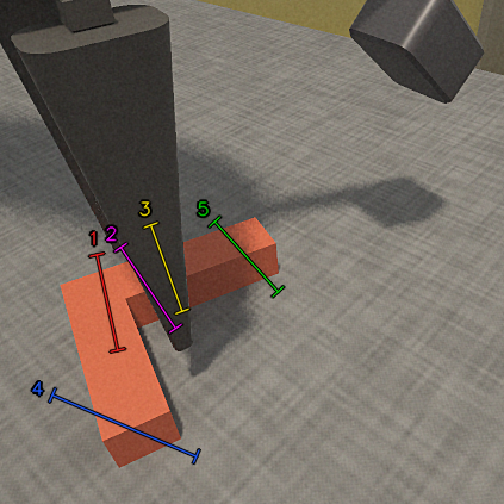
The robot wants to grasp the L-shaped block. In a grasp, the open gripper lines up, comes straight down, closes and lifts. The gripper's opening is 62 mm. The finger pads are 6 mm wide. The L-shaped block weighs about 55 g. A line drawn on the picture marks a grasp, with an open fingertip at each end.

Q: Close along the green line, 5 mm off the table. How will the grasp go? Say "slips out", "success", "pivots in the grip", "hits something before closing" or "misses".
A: success
